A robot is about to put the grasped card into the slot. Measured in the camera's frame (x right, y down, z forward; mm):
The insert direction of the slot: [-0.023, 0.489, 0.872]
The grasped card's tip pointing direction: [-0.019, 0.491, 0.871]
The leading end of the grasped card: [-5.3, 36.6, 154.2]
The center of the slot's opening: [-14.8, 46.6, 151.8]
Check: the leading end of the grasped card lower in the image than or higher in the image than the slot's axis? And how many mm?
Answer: 9.9 mm higher

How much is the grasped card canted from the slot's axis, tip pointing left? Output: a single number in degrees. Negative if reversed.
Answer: 0

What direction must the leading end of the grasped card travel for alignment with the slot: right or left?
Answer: Left

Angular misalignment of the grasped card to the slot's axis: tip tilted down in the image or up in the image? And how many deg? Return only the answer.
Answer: 0°
